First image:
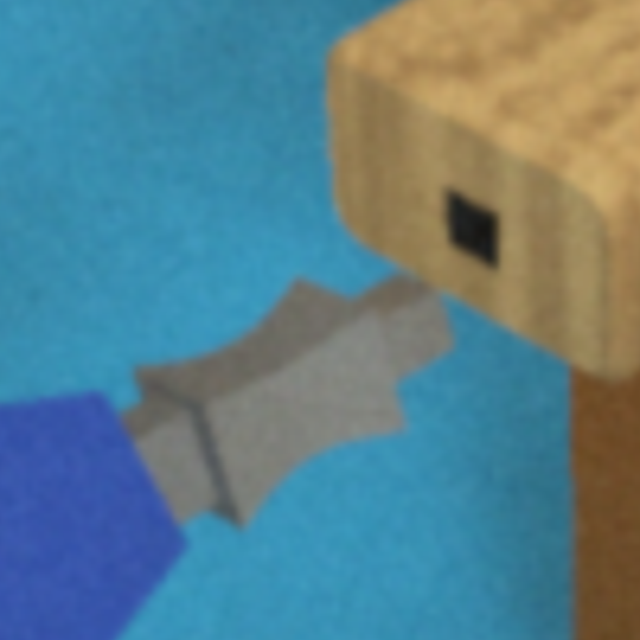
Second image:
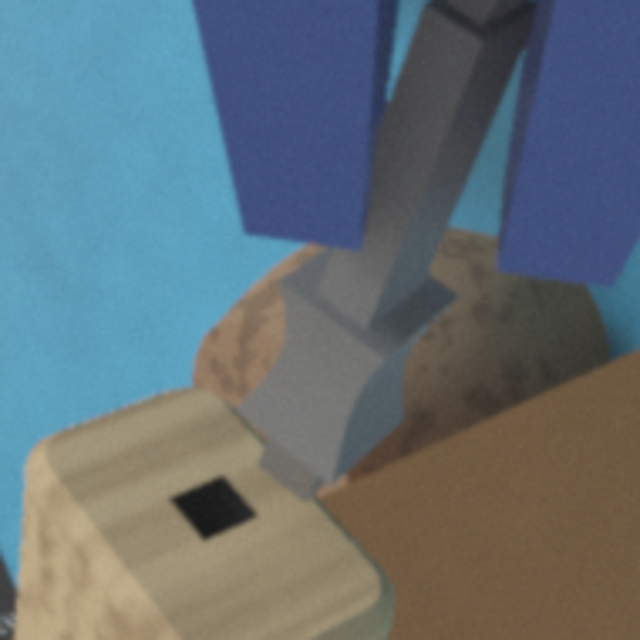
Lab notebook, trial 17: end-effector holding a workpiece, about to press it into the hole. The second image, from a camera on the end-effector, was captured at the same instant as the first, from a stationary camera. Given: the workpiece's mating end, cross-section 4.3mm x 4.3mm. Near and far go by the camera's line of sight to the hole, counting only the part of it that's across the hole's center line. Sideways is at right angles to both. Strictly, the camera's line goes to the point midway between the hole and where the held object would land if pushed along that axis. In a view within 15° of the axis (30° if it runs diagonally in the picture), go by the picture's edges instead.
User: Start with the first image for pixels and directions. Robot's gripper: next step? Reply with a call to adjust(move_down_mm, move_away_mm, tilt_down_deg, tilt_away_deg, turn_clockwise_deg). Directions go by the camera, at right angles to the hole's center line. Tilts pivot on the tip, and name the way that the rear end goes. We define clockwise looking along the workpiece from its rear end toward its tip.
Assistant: adjust(-2.5, -5.4, 5, -7, 17)
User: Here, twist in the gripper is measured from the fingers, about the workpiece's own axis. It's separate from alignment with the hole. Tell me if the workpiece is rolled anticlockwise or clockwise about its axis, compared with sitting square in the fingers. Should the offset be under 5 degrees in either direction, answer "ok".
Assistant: Clockwise
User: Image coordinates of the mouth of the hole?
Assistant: [472, 229]
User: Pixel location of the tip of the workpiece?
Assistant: [428, 308]
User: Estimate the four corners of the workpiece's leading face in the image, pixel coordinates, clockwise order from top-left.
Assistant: [400, 270], [440, 286], [456, 347], [417, 329]
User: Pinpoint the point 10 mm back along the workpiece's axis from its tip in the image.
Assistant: [296, 384]
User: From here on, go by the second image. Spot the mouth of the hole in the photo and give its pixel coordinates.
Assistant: [213, 507]
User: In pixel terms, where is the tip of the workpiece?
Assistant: [299, 468]
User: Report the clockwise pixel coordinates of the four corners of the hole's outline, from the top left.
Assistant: [167, 498], [223, 474], [259, 516], [204, 542]
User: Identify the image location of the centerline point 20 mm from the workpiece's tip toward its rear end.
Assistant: [381, 264]
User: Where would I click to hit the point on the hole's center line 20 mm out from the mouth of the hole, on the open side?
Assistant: [250, 279]
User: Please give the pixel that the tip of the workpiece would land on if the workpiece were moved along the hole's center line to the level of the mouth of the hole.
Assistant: [294, 493]
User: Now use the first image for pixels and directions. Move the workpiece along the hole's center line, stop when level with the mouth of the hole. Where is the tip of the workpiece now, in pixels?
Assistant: [455, 289]
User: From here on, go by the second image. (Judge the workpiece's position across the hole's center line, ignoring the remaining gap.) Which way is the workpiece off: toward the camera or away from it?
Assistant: Away from the camera, 2.5 mm.
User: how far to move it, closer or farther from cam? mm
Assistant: closer, 2.5 mm
